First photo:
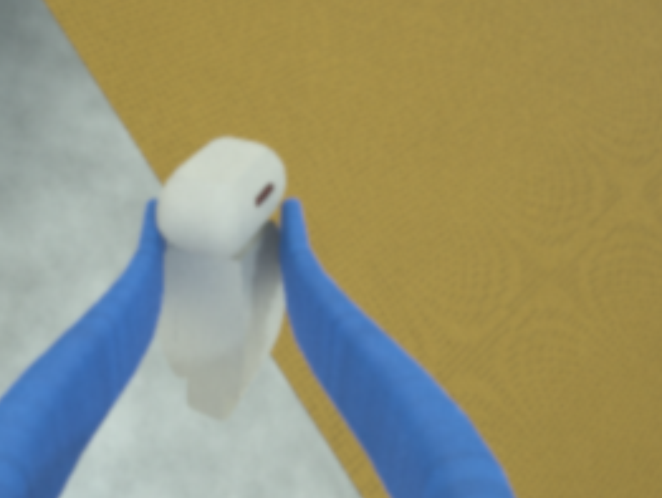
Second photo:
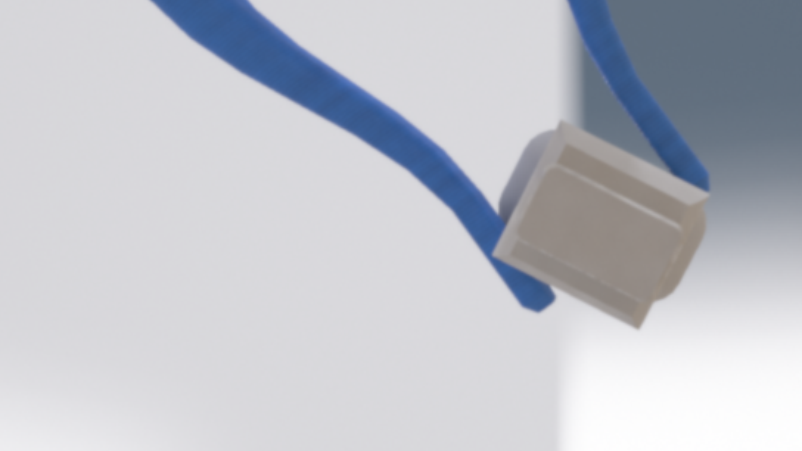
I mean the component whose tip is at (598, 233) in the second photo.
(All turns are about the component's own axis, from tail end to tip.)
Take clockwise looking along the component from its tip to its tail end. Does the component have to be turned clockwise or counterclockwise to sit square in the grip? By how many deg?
Clockwise, 27°
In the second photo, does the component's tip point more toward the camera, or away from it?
Toward
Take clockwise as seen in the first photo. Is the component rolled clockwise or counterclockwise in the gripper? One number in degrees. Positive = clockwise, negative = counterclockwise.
27
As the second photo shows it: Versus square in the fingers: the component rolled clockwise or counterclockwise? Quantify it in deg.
Counterclockwise, 27°
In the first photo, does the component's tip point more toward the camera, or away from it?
Away
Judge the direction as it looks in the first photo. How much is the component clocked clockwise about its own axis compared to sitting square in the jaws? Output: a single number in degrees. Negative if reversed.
27
